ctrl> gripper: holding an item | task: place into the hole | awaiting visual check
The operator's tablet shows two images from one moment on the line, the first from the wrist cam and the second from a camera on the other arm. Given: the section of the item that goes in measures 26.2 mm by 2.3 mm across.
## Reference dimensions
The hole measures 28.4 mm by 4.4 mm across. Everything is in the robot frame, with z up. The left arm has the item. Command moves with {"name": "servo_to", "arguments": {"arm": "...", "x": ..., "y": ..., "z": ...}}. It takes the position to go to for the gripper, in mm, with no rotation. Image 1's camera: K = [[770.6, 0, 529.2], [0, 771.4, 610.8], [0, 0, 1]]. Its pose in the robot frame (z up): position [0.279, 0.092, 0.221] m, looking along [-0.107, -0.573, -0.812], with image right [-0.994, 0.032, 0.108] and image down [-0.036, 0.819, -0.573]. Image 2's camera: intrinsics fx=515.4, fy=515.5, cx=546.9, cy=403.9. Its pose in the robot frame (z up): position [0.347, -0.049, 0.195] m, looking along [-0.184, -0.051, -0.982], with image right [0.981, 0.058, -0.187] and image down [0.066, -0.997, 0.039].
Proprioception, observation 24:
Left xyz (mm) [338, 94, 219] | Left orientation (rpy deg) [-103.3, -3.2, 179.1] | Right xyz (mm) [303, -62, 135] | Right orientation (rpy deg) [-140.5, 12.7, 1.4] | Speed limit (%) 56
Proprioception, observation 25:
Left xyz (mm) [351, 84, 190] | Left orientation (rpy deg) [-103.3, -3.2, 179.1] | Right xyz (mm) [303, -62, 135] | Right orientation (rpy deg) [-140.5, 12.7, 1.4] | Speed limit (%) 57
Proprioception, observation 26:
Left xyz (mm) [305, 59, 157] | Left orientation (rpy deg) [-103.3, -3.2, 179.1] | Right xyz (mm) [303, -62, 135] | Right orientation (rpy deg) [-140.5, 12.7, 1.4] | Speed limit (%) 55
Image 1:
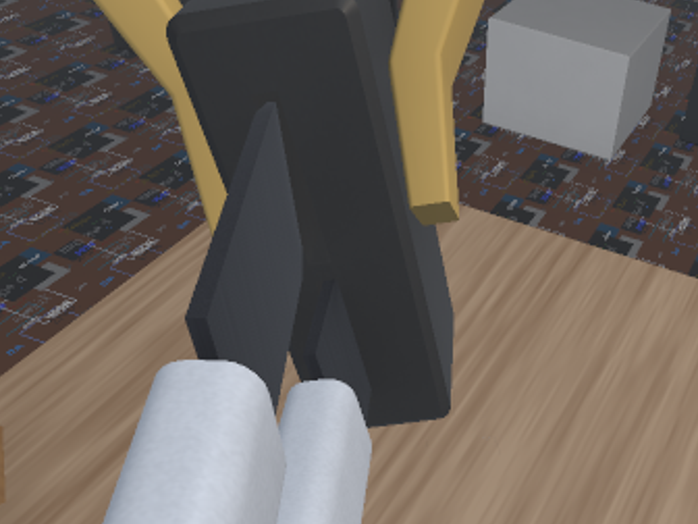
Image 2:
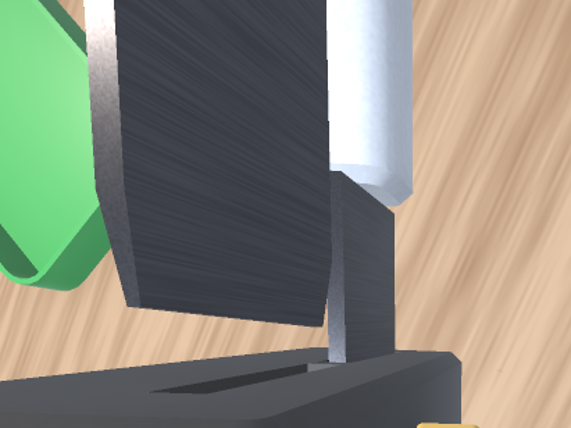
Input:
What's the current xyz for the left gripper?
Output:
[305, 59, 157]

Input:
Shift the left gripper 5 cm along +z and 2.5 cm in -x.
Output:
{"name": "servo_to", "arguments": {"arm": "left", "x": 280, "y": 59, "z": 207}}
